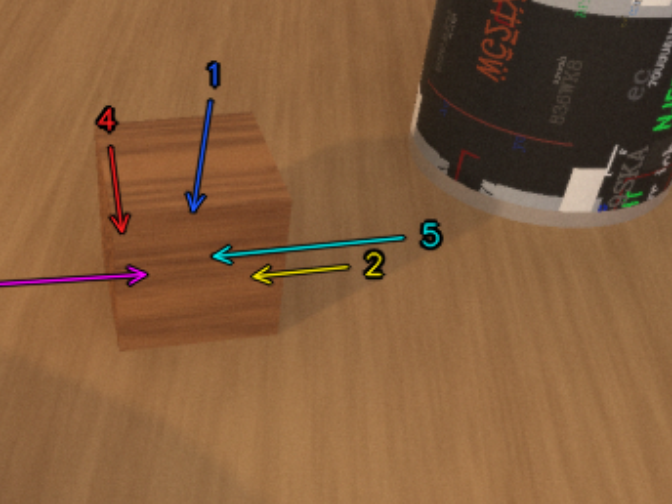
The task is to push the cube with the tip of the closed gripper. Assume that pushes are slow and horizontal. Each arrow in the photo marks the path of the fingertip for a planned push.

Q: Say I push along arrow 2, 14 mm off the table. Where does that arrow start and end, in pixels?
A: From (347, 266) to (254, 276)

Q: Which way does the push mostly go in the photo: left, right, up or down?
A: left

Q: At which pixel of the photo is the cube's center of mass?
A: (186, 230)

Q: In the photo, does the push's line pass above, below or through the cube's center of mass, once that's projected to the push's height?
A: Below it

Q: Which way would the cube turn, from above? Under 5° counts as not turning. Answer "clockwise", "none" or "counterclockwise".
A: clockwise
